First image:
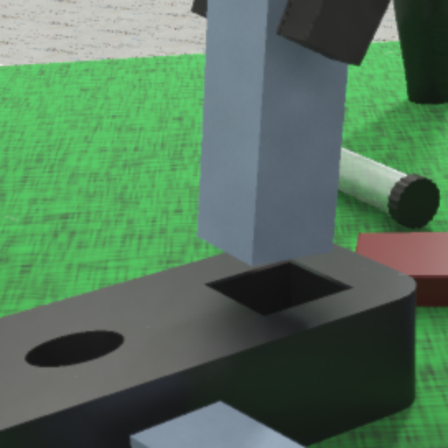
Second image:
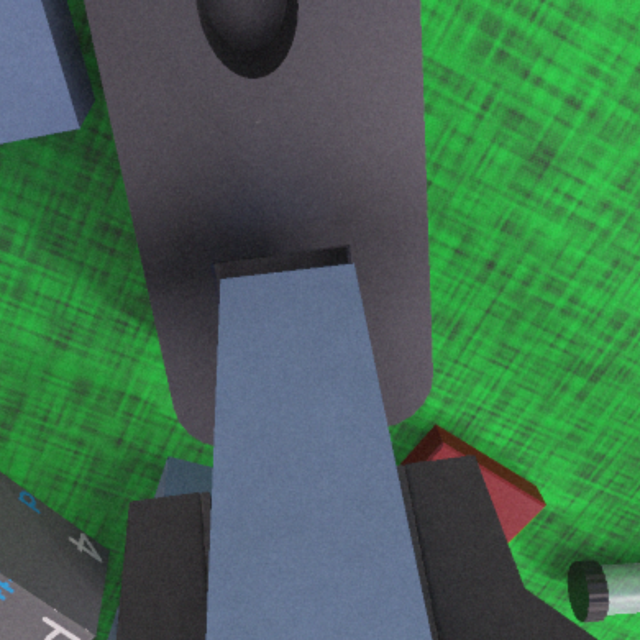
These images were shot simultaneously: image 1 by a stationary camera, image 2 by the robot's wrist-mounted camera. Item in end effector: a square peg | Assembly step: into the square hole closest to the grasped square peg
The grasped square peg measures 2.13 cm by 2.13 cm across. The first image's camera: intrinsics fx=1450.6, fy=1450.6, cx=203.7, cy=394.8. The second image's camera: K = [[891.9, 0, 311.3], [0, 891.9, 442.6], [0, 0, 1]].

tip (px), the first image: [264, 244]
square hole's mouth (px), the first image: [277, 285]
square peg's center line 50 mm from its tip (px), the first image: [279, 11]
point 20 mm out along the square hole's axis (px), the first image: [274, 200]
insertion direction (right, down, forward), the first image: [0.06, 0.89, 0.44]
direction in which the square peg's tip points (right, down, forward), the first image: [-0.04, 0.91, 0.42]
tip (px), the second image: [294, 328]
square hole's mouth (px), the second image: [288, 317]
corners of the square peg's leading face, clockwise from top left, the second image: [220, 279], [354, 263], [362, 374], [240, 388]
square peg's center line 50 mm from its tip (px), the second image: [313, 543]
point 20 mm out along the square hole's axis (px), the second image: [296, 370]
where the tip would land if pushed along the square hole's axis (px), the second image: [290, 303]
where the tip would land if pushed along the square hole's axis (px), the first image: [266, 288]

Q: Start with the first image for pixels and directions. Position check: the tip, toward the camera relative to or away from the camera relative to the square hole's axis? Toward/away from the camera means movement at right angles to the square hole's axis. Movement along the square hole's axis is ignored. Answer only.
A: toward

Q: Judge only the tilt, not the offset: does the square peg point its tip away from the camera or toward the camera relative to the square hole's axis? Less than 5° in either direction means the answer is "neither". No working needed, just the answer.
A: neither

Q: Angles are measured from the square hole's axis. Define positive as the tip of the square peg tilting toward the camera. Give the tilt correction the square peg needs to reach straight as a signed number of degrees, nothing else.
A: -2

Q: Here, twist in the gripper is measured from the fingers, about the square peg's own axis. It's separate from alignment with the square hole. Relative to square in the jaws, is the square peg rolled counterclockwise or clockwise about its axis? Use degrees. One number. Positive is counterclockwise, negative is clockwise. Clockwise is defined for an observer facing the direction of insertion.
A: 0

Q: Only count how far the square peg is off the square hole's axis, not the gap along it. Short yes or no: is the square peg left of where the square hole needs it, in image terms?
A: Yes

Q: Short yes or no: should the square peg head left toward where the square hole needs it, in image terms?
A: No

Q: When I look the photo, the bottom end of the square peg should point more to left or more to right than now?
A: right

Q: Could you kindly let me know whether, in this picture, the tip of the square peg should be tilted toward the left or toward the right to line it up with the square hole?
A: The tip should be tilted toward the right.
